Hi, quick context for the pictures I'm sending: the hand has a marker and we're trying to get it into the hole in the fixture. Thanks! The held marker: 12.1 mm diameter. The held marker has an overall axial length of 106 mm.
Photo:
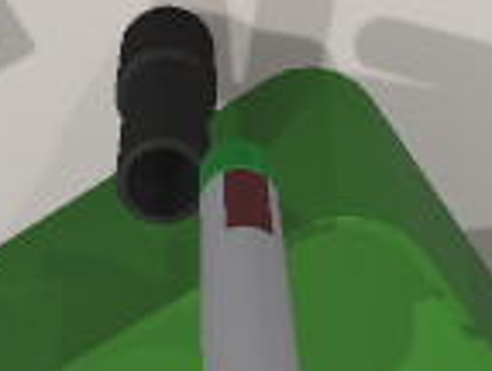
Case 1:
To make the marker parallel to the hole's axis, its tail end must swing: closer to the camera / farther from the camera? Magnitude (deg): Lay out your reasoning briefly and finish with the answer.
If it were straight, the marker would be seen about 26° from end-on
It's seen about 28° from end-on
Its tail end leans 28 - 26 = 2° farther from the camera, so its leading end points closer to the camera
Answer: 2° closer
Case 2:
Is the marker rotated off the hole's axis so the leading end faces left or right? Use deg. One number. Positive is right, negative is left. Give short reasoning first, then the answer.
Leading end at (236,169)
30 mm back along its center line: (243,272)
If it were straight, that would be at (244,263)
The difference has a component of 1.0 px left
At about 7.11 px/mm, that's 1.0 / 7.11 = 0.1 mm
Its tail end leans asin(0.1 / 30) = 0° that way
Answer: 0
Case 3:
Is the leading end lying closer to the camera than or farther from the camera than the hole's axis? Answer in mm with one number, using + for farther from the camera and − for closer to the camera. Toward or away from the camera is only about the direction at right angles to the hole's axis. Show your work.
Leading end at (236,169), hole at (163,182)
Gap along the axis ≈ 11.0 mm
Pushed straight in, it lands at (234,141)
Its miss has a component of 39.1 px closer to the camera
Scale that way ≈ 5.35 px/mm
Offset = 39.1 / 5.35 = 7.3 mm
Answer: -7.3
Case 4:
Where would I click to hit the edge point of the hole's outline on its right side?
(200,181)
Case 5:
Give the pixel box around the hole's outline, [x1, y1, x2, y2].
[124, 147, 200, 216]
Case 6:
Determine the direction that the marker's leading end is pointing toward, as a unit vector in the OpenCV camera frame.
[-0.03, -0.34, 0.94]
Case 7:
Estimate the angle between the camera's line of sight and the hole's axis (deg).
26
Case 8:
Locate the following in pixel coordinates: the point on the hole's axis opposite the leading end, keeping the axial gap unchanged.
(161,212)
